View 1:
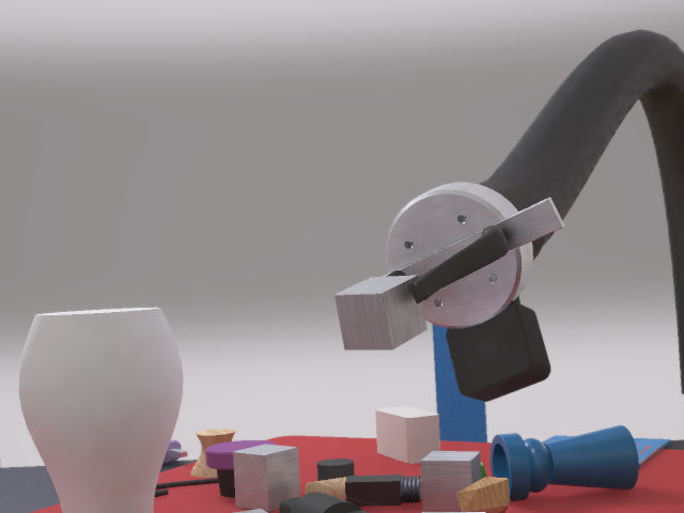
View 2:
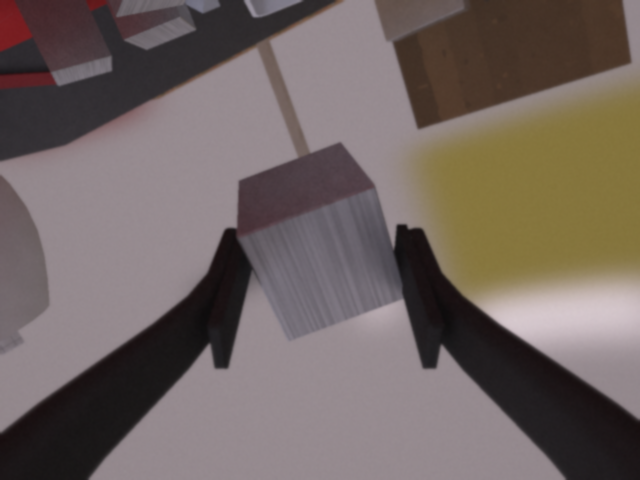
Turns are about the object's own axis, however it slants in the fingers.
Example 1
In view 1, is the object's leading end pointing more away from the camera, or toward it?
Toward
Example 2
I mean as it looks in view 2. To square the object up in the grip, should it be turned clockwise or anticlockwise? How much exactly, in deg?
19° clockwise
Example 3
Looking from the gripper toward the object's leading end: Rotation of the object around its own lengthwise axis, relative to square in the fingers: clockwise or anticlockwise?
Anticlockwise
